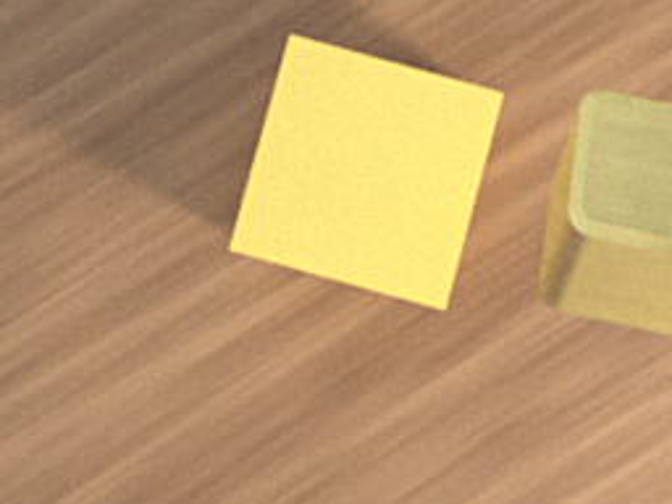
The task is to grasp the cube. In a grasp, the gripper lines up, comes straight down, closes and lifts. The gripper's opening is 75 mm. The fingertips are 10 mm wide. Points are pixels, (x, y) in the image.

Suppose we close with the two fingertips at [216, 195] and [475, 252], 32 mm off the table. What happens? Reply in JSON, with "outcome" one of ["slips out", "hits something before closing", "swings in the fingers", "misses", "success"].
{"outcome": "success"}
